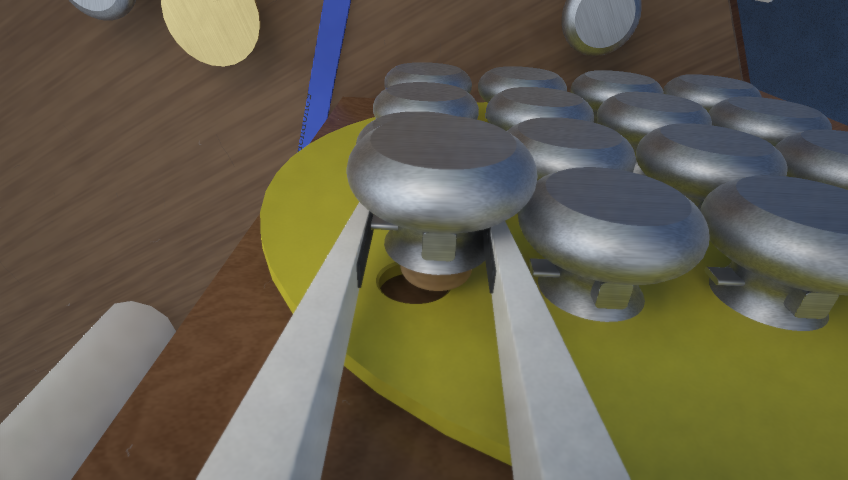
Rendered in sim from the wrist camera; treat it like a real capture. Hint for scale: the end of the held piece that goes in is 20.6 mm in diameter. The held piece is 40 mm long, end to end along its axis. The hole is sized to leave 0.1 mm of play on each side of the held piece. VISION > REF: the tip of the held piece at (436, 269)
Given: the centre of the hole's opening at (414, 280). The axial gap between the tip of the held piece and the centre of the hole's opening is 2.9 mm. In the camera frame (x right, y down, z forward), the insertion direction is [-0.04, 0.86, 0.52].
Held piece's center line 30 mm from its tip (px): (441, 175)
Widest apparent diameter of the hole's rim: 72 px
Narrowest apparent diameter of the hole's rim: 41 px
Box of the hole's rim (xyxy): [378, 260, 450, 302]
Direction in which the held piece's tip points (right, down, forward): [-0.03, 0.83, 0.56]

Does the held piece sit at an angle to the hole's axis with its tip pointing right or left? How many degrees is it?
0°

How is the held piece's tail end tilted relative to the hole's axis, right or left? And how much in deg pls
0°

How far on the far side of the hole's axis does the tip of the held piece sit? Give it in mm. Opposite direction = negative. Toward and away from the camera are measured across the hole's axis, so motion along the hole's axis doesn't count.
1.7

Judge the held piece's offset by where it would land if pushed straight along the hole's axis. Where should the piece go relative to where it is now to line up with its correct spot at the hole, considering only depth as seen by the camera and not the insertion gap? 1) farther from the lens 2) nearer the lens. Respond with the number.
2

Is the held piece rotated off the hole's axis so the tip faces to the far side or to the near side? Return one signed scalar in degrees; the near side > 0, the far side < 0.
-3

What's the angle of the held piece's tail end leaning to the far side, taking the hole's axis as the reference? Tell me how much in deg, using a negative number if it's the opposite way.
-3
